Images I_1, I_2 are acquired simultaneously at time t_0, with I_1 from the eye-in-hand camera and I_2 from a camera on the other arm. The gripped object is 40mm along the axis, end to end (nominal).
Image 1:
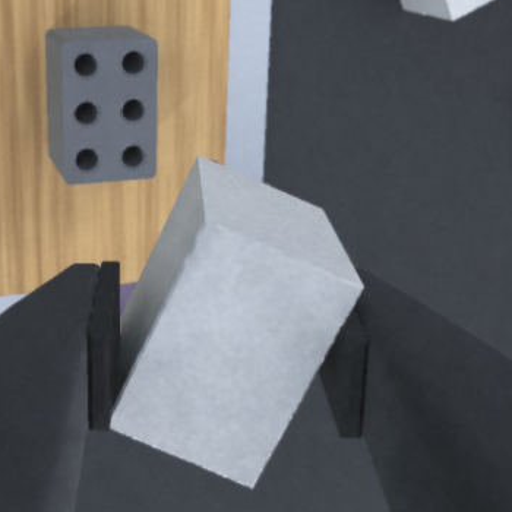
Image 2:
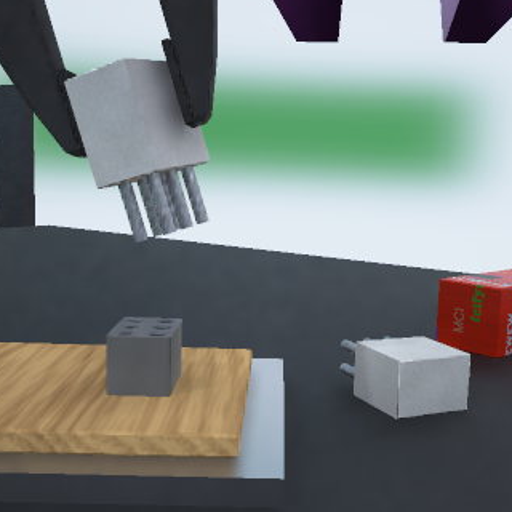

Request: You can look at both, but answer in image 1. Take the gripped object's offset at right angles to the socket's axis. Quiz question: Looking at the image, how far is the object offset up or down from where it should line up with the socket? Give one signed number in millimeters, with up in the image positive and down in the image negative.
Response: -12 mm

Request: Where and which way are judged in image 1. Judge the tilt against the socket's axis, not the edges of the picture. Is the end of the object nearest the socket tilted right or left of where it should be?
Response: right

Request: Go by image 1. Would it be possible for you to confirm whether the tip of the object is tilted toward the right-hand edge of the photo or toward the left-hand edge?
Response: It is tilted toward the right-hand edge.

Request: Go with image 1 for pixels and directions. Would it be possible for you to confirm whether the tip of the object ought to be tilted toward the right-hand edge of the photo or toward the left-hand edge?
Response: It ought to be tilted toward the left-hand edge.

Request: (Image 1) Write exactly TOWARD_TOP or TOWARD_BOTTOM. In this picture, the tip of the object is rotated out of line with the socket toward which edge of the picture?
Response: TOWARD_BOTTOM

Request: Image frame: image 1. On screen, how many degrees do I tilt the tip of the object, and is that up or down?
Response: 2°, up

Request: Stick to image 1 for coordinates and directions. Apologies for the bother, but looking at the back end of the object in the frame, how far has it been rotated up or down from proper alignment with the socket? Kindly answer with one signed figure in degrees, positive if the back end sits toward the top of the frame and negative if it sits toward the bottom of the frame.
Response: +2°

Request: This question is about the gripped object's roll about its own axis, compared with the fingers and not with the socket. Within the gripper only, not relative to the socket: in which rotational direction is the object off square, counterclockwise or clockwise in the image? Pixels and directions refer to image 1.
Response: Clockwise

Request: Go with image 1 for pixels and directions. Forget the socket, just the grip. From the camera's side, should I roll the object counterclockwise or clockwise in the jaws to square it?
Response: counterclockwise

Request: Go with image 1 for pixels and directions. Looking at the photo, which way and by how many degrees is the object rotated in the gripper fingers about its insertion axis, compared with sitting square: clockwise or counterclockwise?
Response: clockwise, 24°

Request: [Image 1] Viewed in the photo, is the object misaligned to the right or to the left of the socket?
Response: Right

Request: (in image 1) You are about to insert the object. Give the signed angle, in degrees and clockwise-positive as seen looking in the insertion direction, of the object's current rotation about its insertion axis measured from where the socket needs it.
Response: +24°
